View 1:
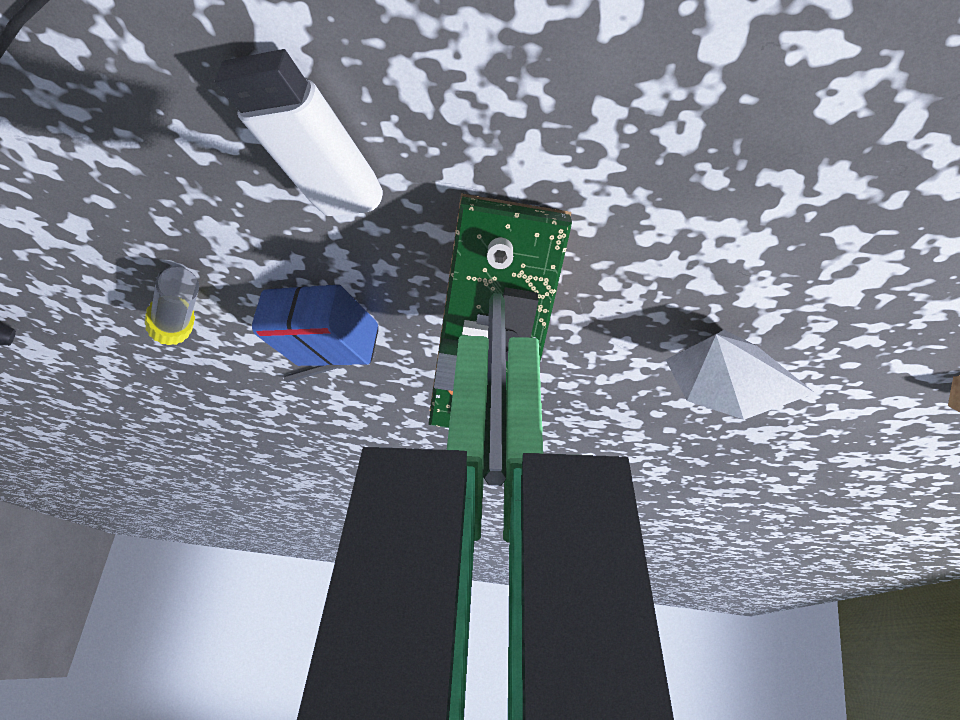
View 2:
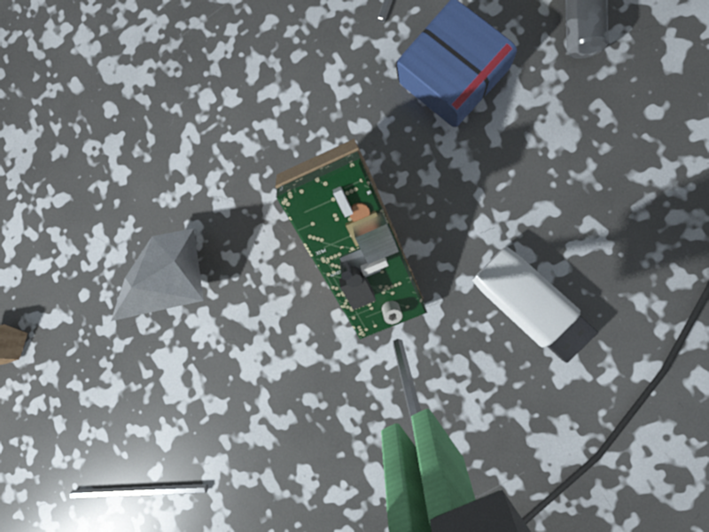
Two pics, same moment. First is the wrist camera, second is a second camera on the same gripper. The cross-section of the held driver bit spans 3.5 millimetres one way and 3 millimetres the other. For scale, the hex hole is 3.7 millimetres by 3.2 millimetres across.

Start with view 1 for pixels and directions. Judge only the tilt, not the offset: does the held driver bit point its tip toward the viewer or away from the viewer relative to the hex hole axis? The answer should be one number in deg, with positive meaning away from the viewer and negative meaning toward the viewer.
0
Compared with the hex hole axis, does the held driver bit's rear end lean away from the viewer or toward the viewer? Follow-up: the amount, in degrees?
0 deg
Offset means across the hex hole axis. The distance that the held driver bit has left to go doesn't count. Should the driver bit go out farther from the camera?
No
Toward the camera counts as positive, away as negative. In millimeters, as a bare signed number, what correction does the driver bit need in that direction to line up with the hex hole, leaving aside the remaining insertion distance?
4
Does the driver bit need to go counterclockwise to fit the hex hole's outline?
No
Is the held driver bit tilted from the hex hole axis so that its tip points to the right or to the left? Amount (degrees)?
Left, 1 deg
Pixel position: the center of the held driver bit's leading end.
[497, 299]
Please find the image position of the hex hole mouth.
[500, 256]
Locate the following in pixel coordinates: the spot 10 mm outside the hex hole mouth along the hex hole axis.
[499, 271]
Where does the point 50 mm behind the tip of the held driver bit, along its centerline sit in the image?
[495, 423]
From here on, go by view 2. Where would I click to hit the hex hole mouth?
[393, 317]
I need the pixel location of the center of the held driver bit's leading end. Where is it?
[397, 342]
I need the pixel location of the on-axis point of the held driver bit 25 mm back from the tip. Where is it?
[413, 405]
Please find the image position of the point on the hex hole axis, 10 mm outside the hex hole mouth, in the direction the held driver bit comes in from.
[398, 336]
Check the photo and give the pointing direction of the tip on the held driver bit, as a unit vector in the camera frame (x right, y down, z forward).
[-0.09, -0.54, 0.84]
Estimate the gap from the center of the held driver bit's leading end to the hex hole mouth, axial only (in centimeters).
1.7 cm
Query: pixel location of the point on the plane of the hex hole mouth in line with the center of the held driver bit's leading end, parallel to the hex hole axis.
[388, 309]
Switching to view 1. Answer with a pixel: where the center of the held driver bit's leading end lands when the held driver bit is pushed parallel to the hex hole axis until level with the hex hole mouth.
[498, 272]
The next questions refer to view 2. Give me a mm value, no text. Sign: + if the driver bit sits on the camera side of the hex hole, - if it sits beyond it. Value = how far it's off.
4
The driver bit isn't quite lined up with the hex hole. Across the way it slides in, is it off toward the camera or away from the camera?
toward
